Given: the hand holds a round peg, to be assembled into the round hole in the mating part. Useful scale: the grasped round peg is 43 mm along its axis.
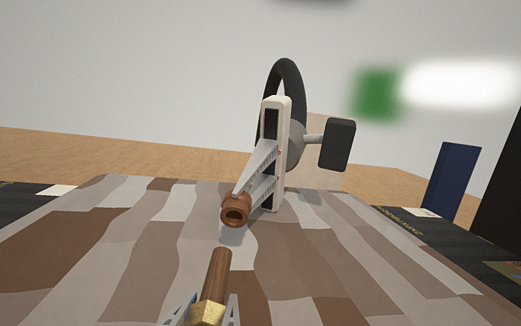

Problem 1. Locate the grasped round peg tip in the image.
(222, 253)

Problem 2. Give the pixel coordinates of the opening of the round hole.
(233, 217)

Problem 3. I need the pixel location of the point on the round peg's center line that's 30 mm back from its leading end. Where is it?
(211, 303)

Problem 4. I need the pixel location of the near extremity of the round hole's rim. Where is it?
(235, 211)

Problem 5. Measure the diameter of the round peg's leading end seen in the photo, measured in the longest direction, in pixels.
20 px

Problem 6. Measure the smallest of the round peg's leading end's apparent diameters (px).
13 px

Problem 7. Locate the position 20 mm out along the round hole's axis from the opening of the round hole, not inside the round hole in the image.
(229, 236)

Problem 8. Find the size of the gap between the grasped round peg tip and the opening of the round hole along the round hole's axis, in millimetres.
36.3 mm

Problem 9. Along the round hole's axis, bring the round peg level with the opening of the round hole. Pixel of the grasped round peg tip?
(232, 215)

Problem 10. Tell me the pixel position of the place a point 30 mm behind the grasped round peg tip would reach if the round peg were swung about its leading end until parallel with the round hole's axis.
(210, 301)

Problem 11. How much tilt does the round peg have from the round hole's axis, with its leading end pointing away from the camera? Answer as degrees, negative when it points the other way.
-2

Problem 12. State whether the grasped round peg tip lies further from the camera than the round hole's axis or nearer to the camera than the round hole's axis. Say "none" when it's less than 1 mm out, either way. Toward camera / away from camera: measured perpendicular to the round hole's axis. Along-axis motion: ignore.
nearer

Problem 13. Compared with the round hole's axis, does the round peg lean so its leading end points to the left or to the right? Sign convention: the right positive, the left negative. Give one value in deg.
-1
